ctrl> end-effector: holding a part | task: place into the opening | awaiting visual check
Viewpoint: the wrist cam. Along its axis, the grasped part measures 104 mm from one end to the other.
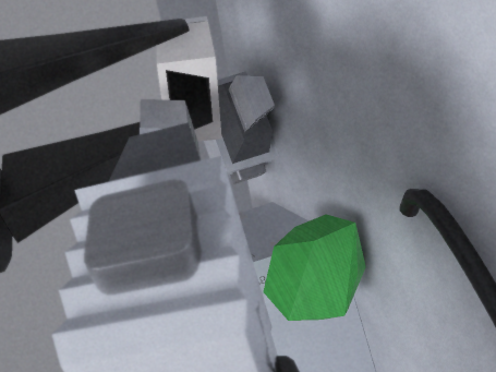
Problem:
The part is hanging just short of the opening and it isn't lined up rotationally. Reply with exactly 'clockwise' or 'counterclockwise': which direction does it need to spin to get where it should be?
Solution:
clockwise

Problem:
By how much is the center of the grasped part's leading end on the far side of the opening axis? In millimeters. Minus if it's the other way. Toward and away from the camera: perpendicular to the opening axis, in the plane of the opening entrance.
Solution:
+2.0

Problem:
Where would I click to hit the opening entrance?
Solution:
[190, 102]

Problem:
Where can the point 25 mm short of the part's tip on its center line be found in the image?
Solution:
[174, 173]

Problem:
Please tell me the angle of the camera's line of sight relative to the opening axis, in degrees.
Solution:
32

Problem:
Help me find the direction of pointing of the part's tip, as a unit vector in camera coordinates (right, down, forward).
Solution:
[0.05, -0.54, 0.84]

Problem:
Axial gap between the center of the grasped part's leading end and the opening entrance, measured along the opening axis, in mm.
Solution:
10.2 mm

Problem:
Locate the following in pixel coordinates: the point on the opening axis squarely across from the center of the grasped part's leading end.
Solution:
[192, 119]

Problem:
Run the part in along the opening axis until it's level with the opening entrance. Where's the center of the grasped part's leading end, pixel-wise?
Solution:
[170, 109]
